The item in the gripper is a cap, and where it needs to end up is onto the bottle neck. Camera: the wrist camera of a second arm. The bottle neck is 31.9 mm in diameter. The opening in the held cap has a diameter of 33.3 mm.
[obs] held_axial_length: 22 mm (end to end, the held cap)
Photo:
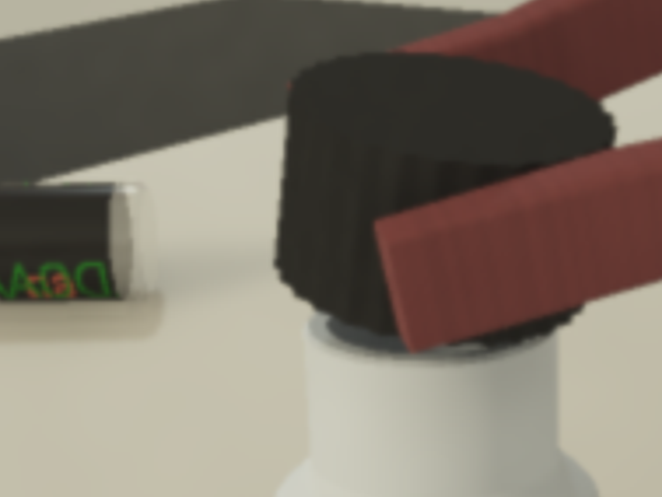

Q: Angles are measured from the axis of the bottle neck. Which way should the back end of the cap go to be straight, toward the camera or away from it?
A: Away from the camera, by 7°.
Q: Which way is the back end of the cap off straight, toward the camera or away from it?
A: Toward the camera, by 7°.
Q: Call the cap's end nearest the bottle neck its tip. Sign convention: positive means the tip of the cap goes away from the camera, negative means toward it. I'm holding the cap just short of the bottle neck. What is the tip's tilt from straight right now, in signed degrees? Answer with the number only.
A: 7
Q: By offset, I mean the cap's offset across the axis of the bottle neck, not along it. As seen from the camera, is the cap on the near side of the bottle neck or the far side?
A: near
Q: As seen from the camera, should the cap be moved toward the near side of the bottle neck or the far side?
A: far
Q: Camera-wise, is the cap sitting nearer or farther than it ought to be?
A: nearer
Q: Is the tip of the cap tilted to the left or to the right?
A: The tip is tilted to the left.
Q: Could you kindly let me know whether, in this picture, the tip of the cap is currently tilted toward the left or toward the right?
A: The tip is tilted toward the left.
